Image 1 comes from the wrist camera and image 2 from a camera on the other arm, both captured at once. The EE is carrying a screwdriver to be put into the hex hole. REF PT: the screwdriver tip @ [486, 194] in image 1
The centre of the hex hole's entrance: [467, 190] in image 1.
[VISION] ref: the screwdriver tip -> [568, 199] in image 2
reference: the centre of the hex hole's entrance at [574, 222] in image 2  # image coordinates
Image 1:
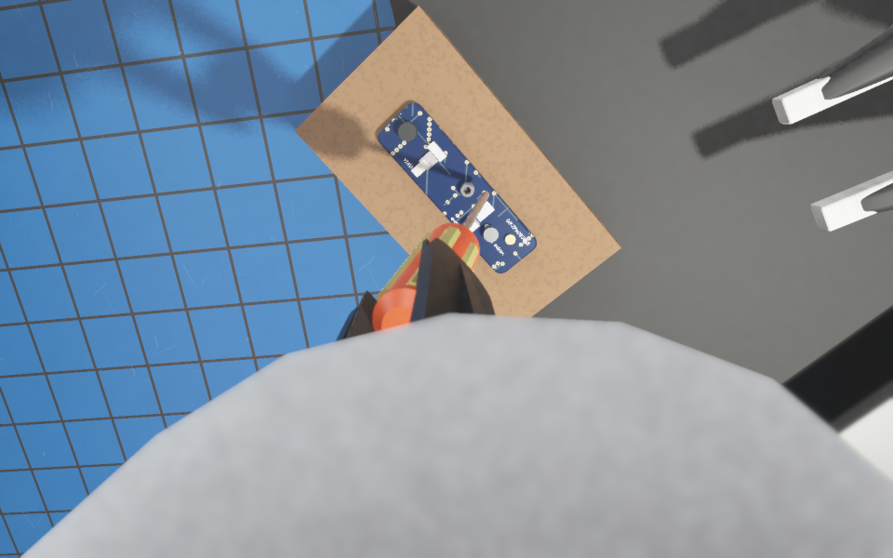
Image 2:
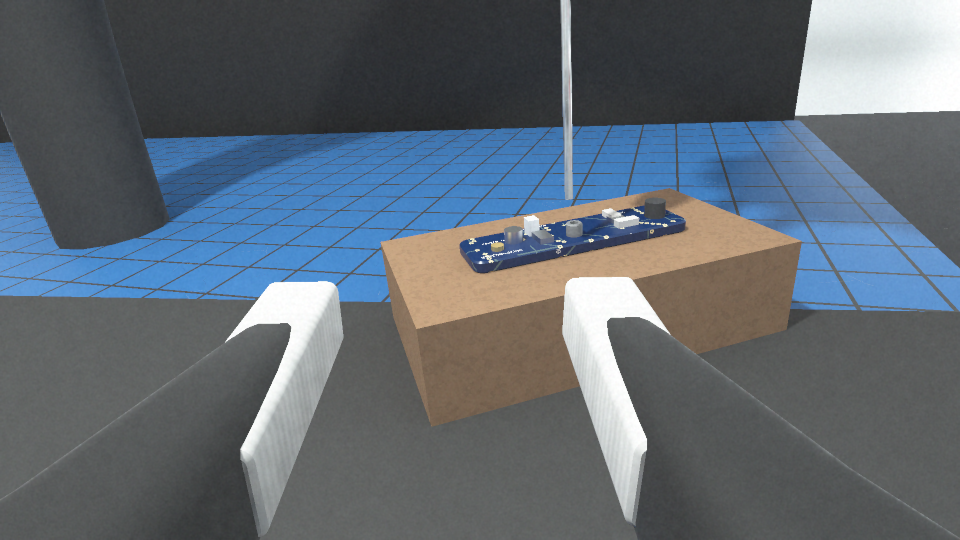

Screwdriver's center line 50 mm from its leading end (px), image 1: [466, 226]
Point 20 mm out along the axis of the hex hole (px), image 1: [464, 199]
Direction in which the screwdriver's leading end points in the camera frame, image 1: [0.19, -0.34, 0.92]
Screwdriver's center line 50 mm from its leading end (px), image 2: [565, 40]
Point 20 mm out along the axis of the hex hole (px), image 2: [573, 168]
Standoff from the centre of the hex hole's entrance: 11.5 mm
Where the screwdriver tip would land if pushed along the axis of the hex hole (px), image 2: [569, 230]
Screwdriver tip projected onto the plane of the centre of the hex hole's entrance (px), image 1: [486, 189]

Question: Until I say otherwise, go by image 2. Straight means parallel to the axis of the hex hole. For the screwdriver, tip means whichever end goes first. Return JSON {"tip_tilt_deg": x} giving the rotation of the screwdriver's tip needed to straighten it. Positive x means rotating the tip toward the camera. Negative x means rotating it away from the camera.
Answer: {"tip_tilt_deg": -7}

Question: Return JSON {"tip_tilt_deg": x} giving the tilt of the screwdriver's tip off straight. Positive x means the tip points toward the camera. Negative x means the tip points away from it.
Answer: {"tip_tilt_deg": 7}

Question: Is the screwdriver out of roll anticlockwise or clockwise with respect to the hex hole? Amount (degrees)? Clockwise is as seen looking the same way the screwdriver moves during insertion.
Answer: Hard to tell from this view: probably between 29 deg clockwise and 4 deg anticlockwise. A closer look or another angle would help.

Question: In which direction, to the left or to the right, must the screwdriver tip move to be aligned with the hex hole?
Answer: Right

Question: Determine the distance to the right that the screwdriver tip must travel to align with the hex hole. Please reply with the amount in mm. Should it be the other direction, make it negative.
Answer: 1.6

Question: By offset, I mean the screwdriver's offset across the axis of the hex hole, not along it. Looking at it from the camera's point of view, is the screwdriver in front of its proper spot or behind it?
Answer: front

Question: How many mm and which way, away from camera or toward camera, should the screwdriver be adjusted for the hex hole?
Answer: 8.2 mm away from the camera.
